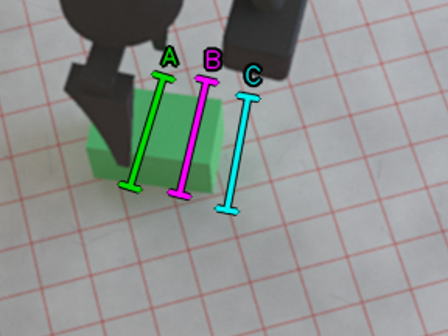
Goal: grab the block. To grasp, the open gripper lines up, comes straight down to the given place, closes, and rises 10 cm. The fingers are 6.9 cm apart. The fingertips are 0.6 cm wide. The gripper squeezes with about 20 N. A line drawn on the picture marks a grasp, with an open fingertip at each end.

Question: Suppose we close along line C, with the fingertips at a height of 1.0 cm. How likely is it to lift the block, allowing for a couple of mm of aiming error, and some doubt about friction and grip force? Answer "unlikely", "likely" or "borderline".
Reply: unlikely
